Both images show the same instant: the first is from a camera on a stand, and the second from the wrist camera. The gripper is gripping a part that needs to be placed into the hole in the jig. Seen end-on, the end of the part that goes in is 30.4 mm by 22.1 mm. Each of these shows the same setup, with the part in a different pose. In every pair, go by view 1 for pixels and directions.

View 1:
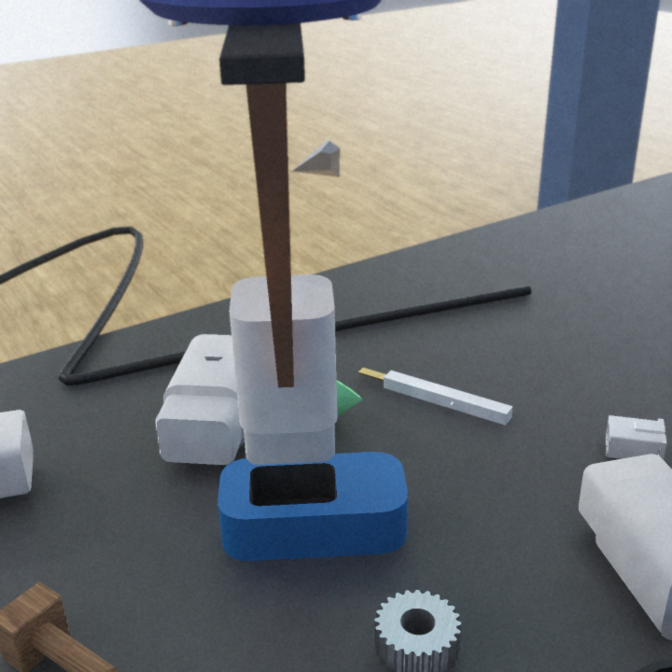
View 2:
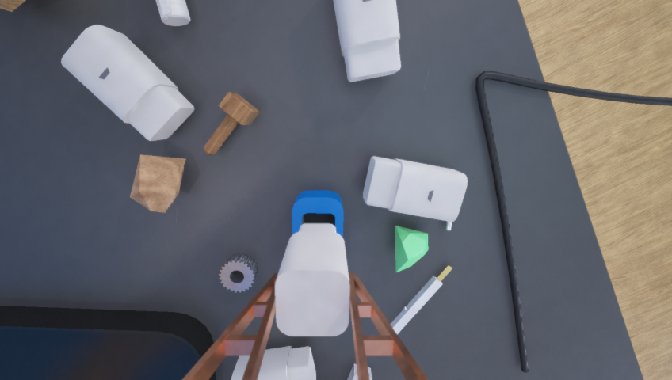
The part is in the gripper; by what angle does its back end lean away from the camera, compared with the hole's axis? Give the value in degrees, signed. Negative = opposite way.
0
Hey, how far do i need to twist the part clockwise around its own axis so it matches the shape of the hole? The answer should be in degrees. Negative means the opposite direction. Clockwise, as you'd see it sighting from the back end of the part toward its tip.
0
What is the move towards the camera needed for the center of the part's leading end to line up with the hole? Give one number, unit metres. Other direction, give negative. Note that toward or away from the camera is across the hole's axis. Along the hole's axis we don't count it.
0.0000
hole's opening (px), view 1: [292, 483]
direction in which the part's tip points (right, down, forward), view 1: [0.02, 0.87, 0.49]

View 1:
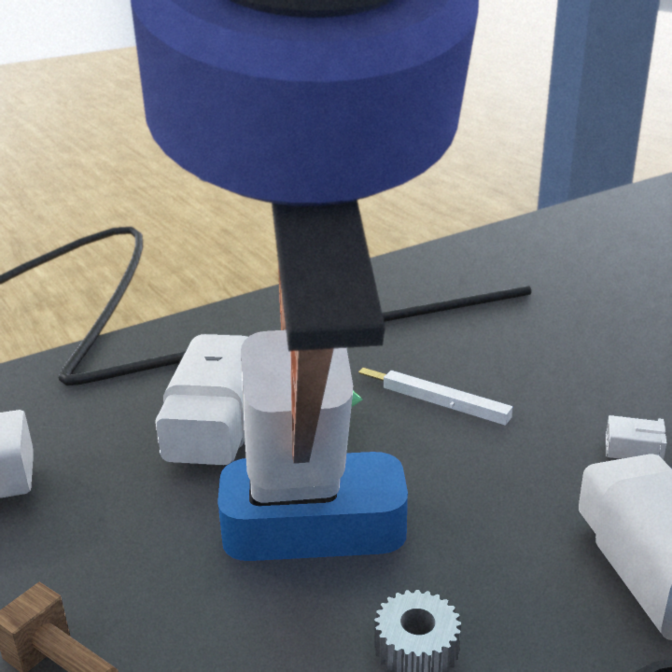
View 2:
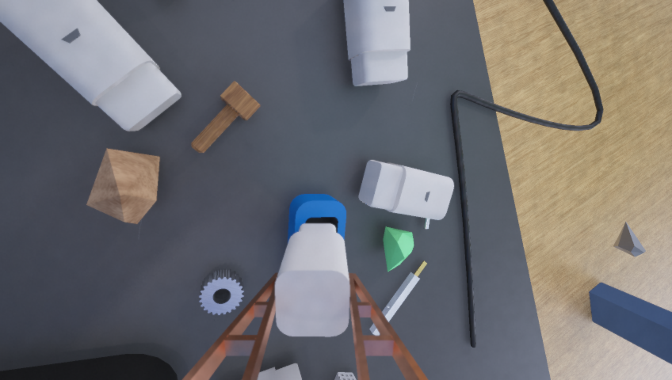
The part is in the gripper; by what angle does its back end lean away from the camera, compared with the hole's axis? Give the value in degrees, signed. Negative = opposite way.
-19
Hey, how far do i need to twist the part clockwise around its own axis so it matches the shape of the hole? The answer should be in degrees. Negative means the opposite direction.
4
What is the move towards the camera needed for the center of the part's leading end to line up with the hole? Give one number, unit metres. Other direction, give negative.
-0.0045
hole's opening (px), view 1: [292, 483]
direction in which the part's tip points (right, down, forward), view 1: [-0.05, 0.67, 0.74]

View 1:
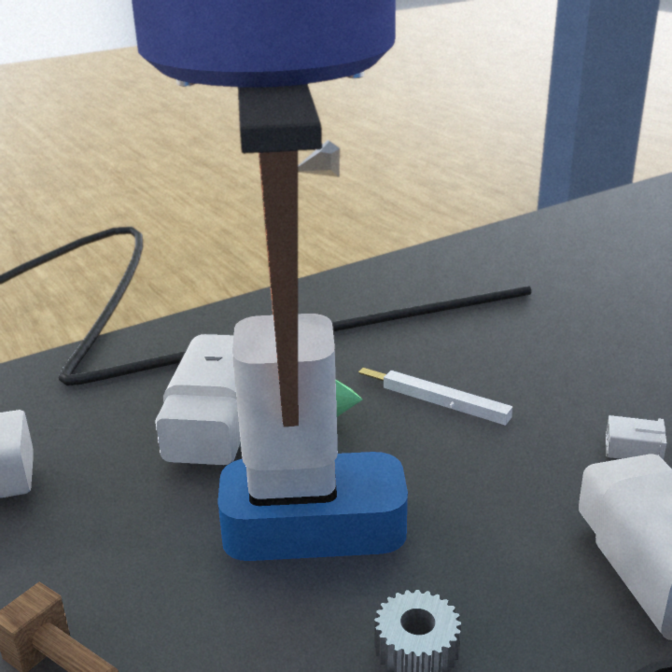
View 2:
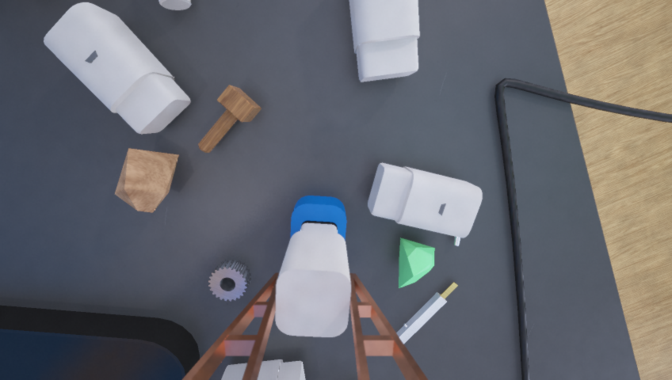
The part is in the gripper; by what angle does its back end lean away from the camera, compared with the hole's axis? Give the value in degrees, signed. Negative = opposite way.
0
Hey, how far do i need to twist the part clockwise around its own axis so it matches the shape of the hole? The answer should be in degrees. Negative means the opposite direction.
0
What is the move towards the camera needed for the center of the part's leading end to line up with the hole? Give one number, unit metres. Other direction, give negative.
-0.0001
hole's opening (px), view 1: [292, 483]
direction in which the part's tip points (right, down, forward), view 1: [0.02, 0.87, 0.49]

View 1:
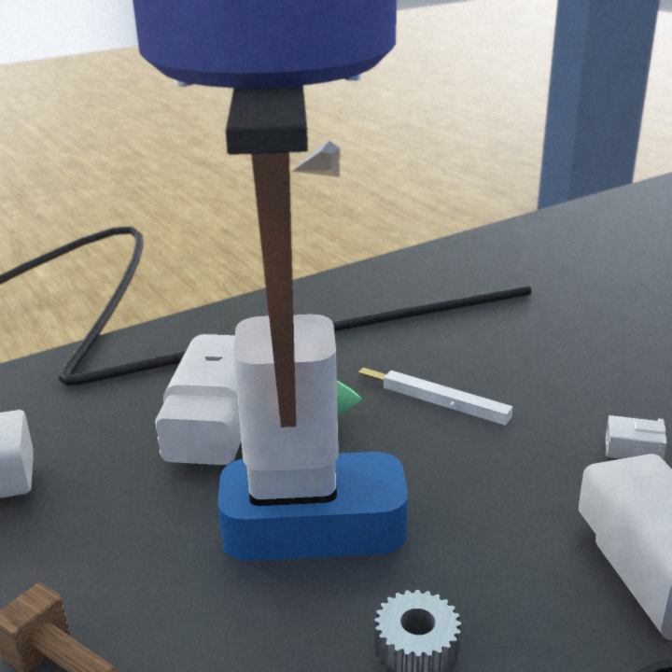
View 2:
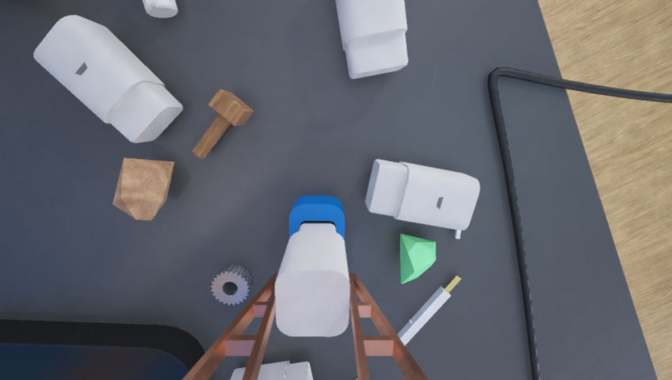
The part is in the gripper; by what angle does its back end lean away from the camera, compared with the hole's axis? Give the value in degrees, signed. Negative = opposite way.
0
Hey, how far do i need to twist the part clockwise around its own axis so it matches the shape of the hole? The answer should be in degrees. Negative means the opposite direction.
0
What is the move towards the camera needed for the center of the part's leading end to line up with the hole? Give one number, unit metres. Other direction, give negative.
0.0000
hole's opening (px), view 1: [292, 483]
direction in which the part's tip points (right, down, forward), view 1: [0.02, 0.87, 0.49]

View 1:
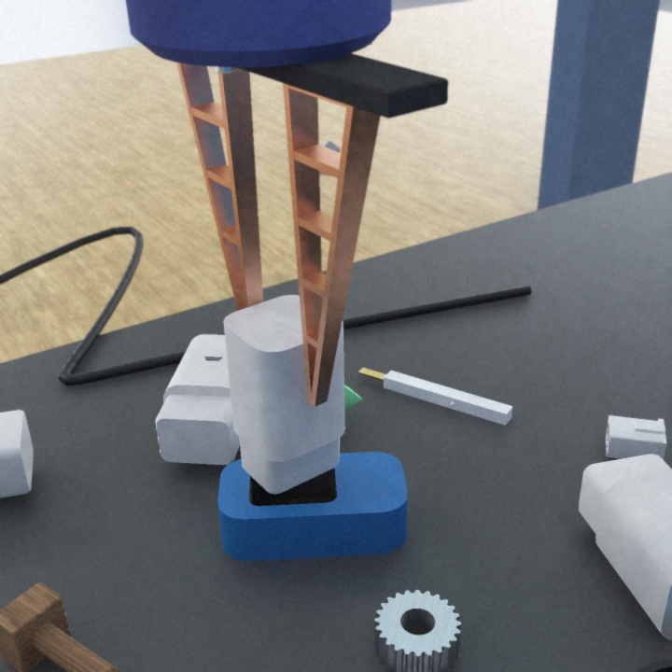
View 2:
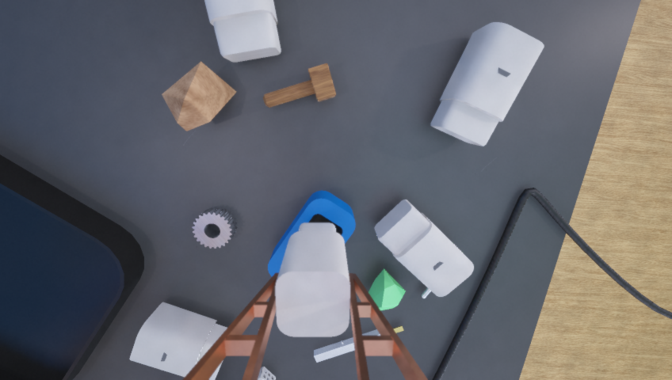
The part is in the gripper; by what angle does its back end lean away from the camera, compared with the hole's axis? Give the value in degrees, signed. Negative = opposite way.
0
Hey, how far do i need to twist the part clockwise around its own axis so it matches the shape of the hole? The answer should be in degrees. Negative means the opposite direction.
33
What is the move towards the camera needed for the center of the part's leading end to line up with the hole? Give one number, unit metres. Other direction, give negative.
0.0001
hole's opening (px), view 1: [292, 483]
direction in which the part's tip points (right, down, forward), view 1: [0.02, 0.87, 0.49]
